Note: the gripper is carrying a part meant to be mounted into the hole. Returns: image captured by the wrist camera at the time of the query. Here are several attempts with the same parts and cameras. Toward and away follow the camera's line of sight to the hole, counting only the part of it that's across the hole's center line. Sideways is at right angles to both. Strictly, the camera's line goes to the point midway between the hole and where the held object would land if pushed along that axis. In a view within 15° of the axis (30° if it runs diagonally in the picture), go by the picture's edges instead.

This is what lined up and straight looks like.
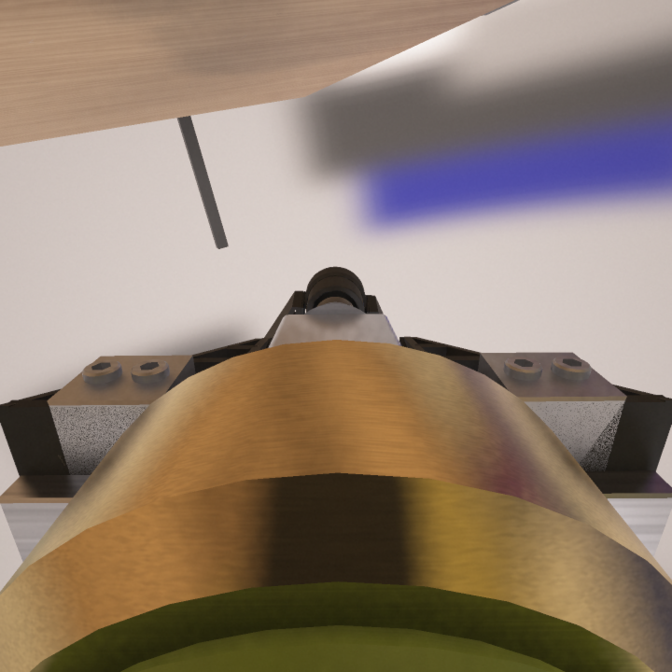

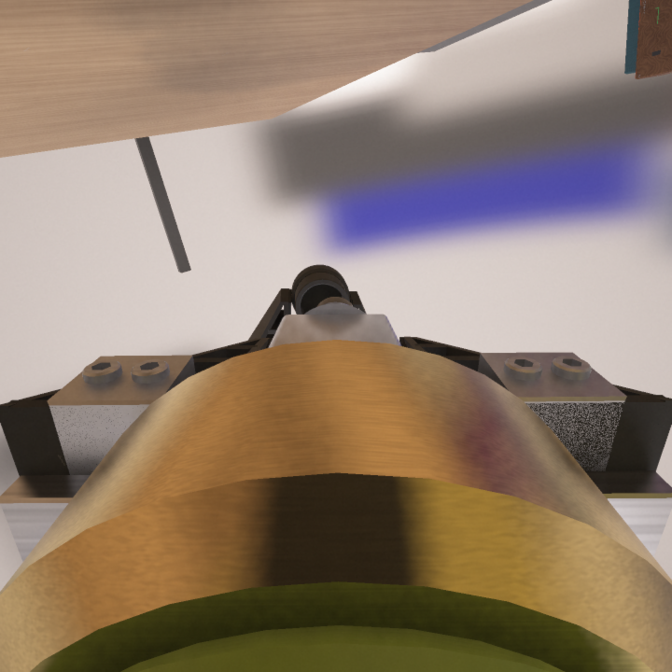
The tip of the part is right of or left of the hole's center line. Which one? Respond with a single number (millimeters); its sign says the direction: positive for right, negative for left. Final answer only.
+3.8
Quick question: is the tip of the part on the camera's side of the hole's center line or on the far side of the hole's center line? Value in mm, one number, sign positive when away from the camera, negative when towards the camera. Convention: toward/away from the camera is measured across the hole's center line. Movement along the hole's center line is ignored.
+1.3
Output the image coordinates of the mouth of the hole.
(322, 306)
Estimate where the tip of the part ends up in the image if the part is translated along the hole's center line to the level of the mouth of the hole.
(332, 306)
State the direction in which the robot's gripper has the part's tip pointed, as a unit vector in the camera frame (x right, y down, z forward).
[0.00, -0.38, 0.93]

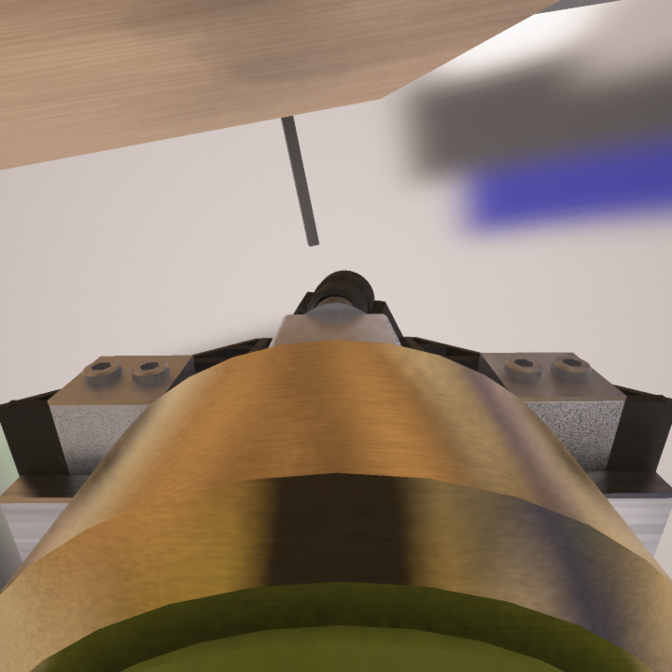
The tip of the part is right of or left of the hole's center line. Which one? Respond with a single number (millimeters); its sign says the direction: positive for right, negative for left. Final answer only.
+1.6
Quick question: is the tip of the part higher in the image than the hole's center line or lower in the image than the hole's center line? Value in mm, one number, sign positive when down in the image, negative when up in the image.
-1.9
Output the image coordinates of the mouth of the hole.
(333, 317)
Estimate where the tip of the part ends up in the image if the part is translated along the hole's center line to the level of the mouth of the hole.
(337, 312)
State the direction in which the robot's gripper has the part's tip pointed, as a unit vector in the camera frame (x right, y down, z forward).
[0.00, -0.38, 0.93]

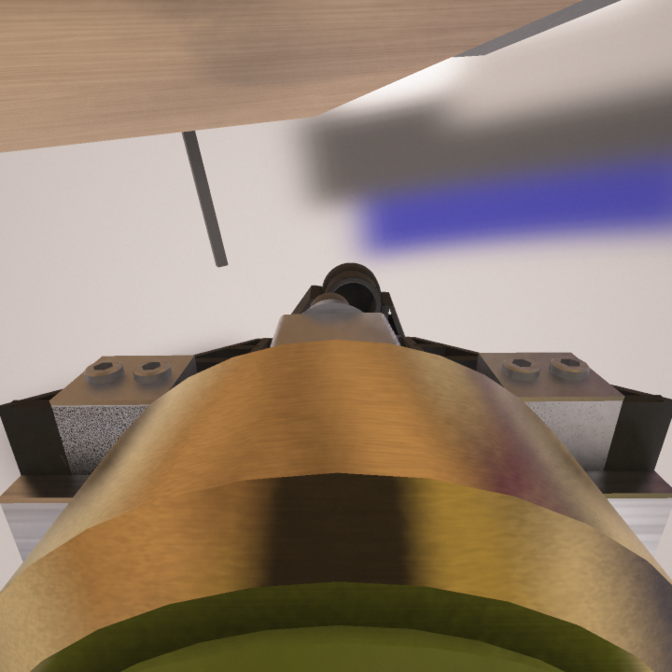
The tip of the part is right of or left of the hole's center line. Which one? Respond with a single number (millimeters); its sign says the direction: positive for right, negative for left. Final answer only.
-8.9
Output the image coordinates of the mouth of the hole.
(352, 305)
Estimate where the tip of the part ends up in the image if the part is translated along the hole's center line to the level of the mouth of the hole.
(330, 306)
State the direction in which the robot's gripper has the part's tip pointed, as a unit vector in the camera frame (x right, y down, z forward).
[-0.04, -0.41, 0.91]

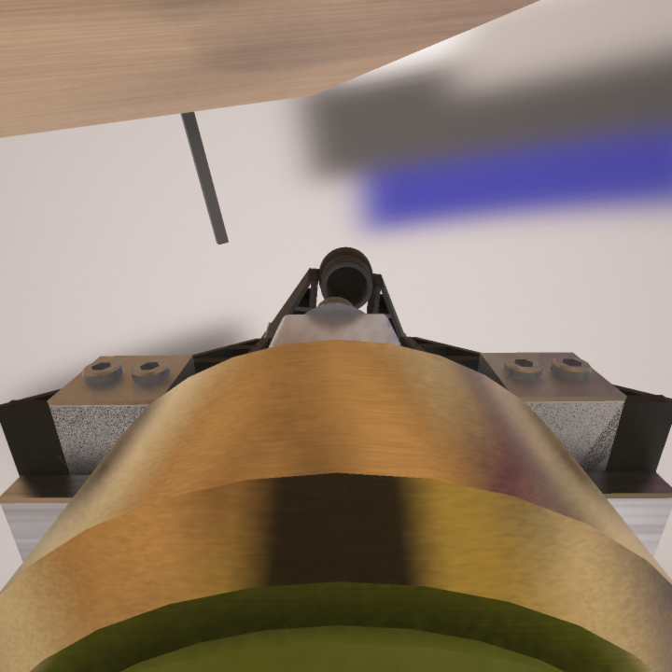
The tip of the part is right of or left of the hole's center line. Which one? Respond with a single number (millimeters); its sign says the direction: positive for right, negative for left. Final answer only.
-5.1
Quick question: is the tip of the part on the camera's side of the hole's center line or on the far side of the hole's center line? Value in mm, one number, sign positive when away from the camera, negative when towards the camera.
+3.5
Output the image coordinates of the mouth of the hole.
(346, 287)
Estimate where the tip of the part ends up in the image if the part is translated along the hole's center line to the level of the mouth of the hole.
(335, 295)
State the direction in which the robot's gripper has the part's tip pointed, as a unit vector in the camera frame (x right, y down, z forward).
[0.00, -0.38, 0.93]

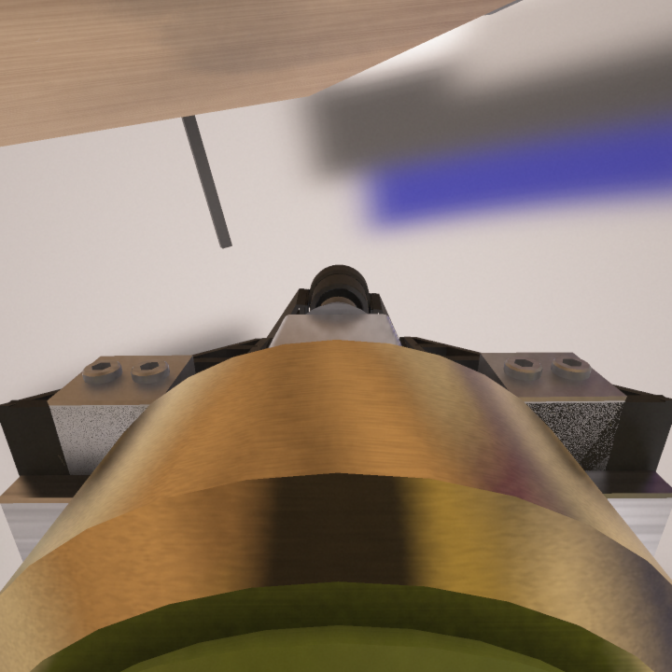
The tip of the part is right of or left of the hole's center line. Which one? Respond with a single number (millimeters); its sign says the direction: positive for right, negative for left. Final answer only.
-0.4
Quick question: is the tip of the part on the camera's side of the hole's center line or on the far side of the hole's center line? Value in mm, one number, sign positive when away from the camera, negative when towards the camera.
+0.7
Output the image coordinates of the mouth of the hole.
(339, 311)
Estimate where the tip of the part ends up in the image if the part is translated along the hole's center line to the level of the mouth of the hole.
(338, 313)
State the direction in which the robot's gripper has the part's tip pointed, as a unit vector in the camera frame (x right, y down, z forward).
[0.02, -0.38, 0.93]

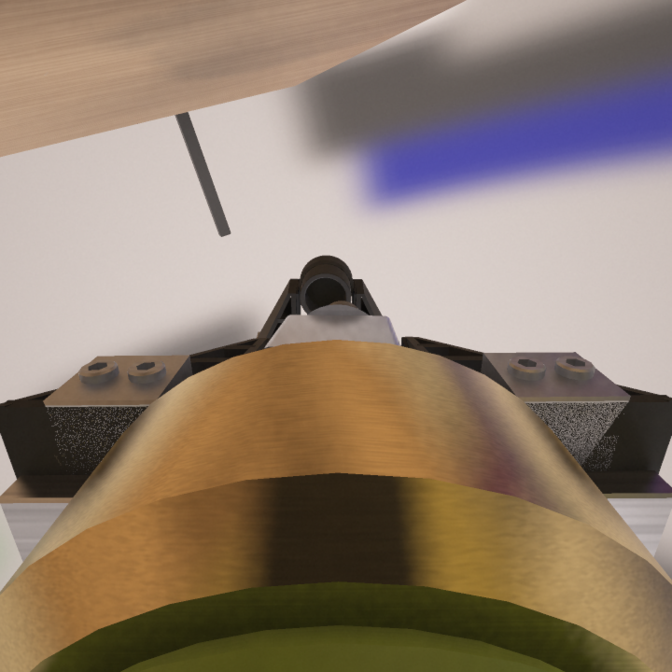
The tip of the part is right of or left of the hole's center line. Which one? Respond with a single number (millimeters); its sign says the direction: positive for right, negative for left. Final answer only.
+6.7
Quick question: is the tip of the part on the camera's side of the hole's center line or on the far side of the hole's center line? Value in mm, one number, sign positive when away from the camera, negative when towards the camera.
-0.4
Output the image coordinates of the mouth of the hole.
(325, 297)
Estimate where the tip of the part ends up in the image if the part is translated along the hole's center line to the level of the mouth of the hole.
(340, 297)
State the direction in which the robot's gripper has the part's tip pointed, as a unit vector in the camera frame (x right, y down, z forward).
[0.05, -0.34, 0.94]

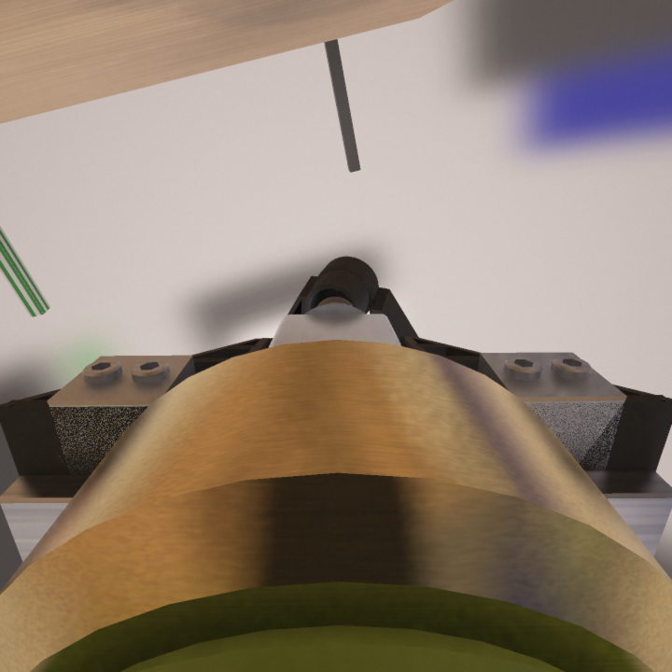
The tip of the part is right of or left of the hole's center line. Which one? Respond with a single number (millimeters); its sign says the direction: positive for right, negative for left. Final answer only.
+2.2
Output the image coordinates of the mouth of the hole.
(331, 310)
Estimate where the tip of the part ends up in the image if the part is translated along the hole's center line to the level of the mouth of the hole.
(337, 312)
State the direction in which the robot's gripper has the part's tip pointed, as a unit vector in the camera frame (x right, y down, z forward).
[0.00, -0.38, 0.93]
